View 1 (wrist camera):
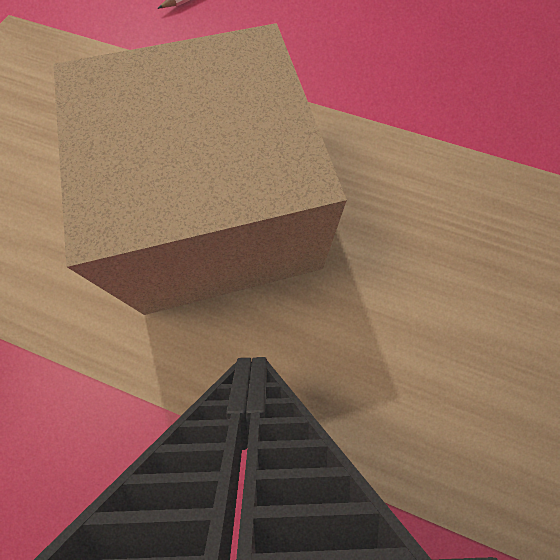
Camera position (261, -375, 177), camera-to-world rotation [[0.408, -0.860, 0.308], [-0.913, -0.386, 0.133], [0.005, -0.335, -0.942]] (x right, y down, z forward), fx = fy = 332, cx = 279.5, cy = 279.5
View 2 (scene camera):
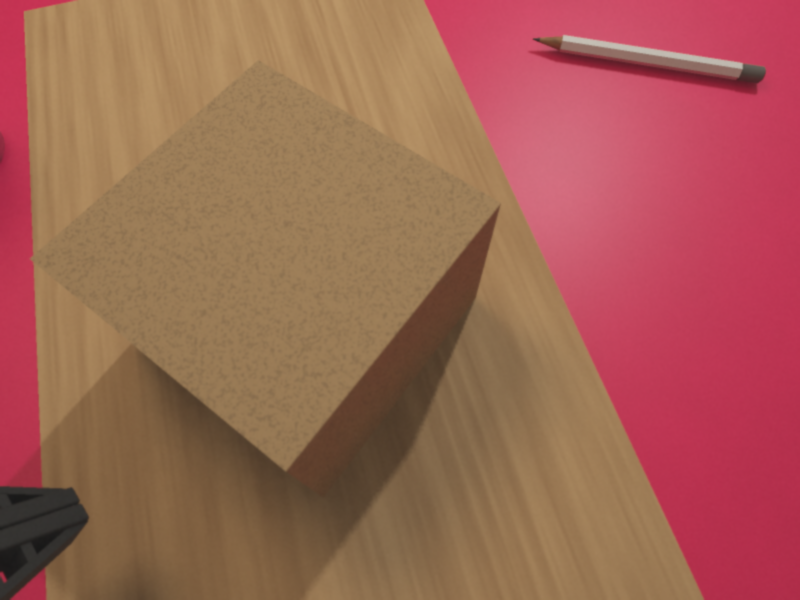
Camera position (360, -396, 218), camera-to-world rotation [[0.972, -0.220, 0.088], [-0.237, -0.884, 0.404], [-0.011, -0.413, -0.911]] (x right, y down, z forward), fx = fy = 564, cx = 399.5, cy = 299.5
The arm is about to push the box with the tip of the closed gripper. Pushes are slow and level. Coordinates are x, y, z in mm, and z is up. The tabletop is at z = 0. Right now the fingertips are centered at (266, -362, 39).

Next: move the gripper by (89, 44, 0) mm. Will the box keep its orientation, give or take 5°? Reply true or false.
false

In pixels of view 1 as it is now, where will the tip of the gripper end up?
(250, 167)

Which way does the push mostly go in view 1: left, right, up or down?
up

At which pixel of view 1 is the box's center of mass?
(205, 179)
